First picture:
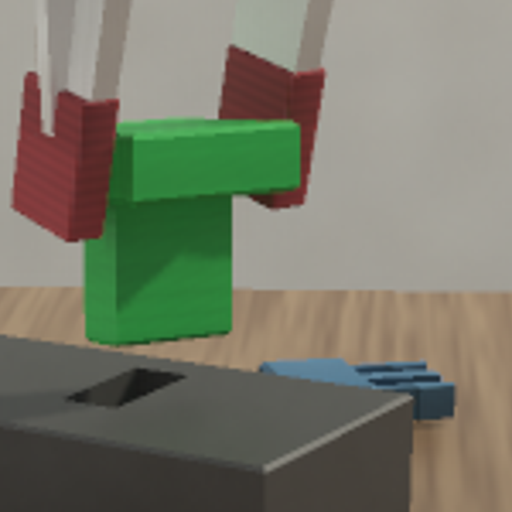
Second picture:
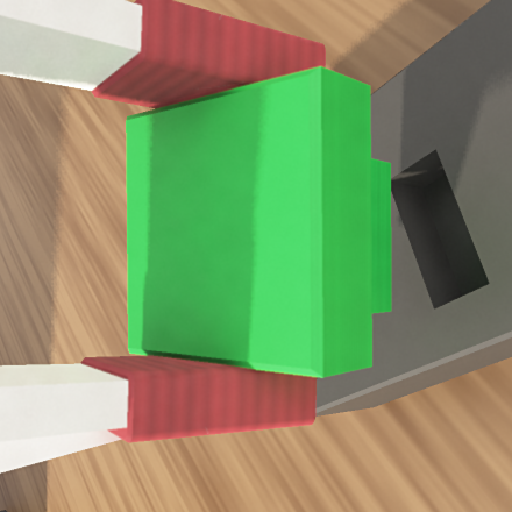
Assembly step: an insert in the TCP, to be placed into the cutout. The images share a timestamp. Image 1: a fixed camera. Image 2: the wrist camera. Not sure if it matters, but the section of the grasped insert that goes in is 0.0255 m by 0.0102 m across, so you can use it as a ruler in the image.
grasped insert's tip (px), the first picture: (158, 339)
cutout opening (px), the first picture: (126, 387)
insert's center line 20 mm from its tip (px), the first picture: (157, 233)
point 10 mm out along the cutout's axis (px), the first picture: (126, 337)
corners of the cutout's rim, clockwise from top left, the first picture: (61, 399), (136, 367), (189, 375), (115, 408)
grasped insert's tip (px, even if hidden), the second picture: (368, 238)
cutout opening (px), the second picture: (435, 228)
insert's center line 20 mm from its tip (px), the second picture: (300, 234)
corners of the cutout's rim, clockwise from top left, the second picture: (387, 180), (436, 149), (489, 283), (434, 309)
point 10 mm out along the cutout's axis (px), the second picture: (403, 223)
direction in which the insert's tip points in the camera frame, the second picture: [0.66, -0.01, 0.75]
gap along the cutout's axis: 11 mm
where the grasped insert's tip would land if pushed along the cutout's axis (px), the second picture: (403, 243)
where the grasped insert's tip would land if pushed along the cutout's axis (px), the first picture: (158, 393)

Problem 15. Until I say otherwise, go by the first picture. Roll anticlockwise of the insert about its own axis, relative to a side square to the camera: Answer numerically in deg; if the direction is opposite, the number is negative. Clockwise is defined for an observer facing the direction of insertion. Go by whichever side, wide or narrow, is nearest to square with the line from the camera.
36

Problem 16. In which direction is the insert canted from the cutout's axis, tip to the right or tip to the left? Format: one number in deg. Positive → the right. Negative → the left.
1

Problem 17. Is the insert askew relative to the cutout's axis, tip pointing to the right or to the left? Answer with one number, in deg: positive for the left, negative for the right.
-1

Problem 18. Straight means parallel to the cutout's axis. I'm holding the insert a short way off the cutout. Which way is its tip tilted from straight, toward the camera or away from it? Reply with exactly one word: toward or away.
toward

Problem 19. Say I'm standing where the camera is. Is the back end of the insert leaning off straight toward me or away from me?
Away

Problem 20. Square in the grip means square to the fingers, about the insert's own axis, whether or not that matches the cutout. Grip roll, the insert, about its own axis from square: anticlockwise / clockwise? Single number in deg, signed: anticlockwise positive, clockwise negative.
0

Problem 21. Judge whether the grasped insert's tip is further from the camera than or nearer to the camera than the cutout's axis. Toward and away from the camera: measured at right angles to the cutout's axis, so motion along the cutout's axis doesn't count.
nearer

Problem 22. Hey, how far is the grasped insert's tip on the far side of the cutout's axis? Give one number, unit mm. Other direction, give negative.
-4

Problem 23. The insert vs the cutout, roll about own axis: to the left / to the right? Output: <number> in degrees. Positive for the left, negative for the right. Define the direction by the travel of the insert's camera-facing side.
24
